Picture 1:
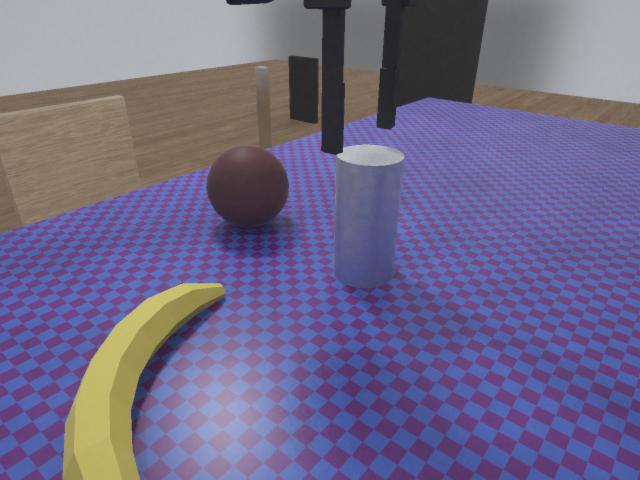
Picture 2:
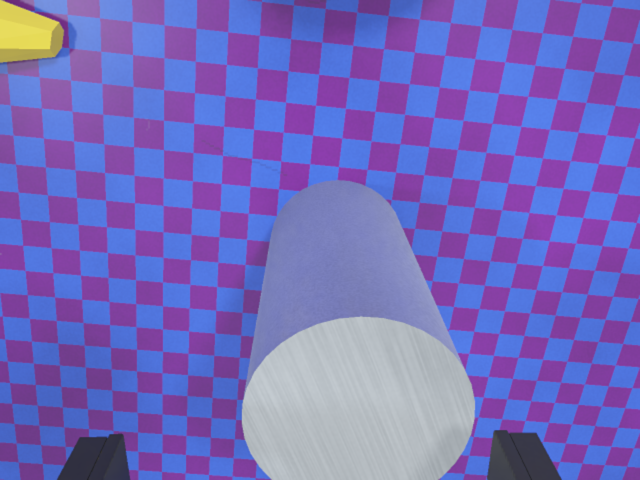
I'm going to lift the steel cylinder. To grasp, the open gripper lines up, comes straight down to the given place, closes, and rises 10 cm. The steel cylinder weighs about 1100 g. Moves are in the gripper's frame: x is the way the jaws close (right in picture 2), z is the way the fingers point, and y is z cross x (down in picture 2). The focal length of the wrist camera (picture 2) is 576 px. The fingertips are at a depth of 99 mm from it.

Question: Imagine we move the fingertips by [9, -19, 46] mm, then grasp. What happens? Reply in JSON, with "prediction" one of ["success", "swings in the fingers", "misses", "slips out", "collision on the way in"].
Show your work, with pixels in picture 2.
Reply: Open fingertips: [214, 251] and [478, 250]
Their height above the table: 58 mm
Way in: clear.
The fingers overlap it by 34 mm from their tips.
They meet a corner or a slope.
That's too steep for friction to hold.
Answer: {"prediction": "slips out"}

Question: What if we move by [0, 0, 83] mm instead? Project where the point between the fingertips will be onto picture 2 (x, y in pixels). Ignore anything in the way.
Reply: [307, 261]

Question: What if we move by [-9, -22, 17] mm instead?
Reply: [261, 297]
